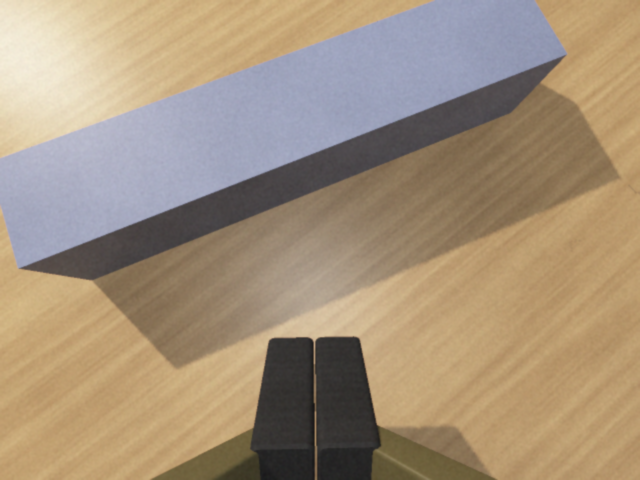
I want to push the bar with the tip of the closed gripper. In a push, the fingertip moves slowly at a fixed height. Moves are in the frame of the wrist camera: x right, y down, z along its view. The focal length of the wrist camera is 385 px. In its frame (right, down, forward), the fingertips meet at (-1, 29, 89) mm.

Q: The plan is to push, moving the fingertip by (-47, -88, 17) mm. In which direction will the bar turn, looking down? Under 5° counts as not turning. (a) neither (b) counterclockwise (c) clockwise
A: c
